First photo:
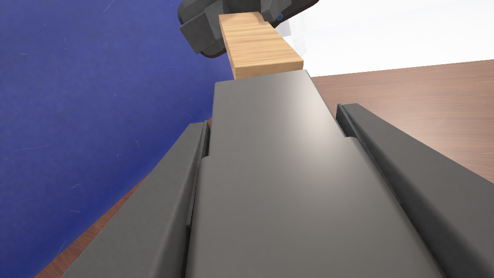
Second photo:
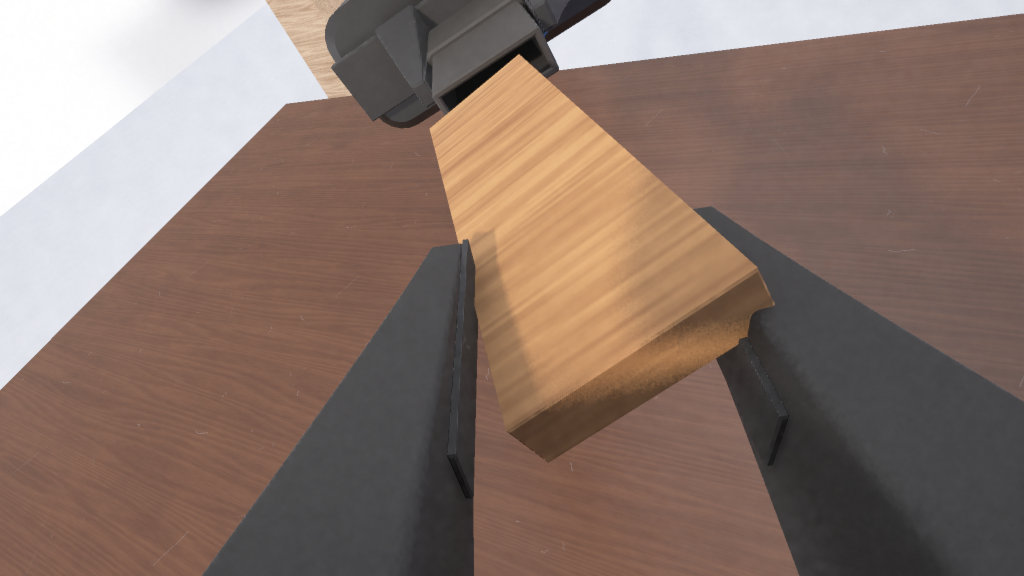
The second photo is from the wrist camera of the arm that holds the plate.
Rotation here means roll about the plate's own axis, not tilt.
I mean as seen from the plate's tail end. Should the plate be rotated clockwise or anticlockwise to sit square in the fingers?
Clockwise
